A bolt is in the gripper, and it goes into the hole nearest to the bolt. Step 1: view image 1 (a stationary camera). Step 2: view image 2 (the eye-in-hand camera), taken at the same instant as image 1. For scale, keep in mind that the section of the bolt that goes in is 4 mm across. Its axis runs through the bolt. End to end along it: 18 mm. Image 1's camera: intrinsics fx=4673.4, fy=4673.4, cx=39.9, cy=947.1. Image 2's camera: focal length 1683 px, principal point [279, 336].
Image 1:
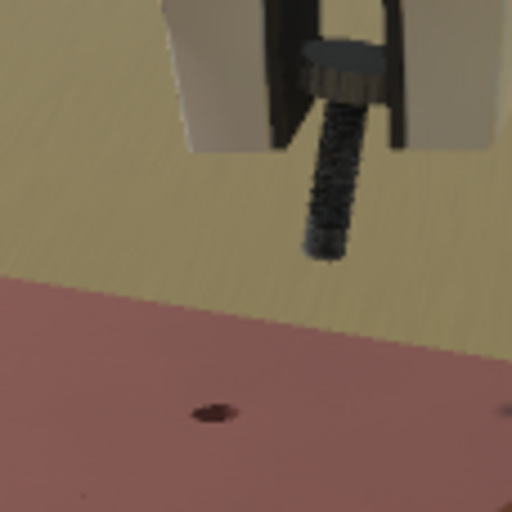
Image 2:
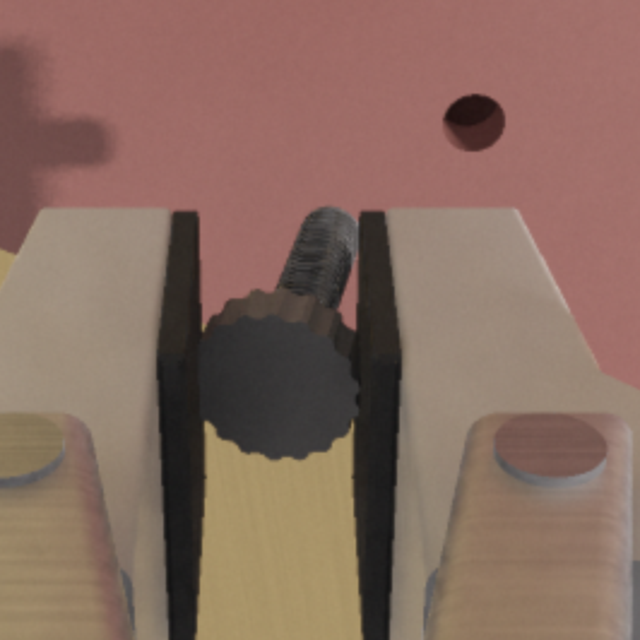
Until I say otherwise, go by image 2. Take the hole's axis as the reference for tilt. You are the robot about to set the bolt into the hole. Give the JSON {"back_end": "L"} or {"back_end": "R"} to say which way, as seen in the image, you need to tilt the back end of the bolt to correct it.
{"back_end": "R"}
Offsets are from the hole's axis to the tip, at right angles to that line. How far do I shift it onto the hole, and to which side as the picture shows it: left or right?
10 mm to the right
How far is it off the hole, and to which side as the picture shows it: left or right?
10 mm to the left
